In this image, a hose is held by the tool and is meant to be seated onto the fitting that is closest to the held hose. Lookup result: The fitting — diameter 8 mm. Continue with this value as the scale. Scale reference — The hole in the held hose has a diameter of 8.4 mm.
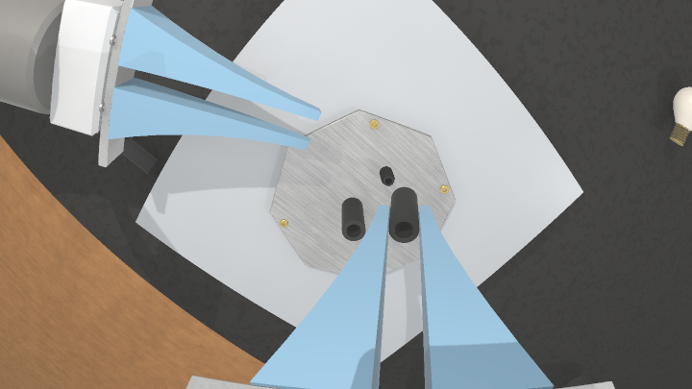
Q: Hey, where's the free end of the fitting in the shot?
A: (388, 181)
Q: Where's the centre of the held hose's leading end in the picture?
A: (404, 198)
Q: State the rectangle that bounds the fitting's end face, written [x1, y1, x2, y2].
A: [383, 176, 394, 186]
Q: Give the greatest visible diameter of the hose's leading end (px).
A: 26
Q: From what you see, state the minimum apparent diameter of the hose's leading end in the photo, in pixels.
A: 23
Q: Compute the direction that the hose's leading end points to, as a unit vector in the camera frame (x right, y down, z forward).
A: [0.02, -0.53, 0.85]
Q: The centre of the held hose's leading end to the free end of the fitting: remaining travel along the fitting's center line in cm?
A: 2.7 cm
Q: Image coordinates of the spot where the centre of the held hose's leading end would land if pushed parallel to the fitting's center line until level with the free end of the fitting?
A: (396, 179)
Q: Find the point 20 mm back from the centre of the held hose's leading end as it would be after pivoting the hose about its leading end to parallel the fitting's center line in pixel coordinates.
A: (411, 217)
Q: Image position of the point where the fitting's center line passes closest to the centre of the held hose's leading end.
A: (394, 201)
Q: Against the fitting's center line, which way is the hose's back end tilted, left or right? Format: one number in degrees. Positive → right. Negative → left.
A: -9
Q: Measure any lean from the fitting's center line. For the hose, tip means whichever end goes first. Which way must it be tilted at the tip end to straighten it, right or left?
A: left
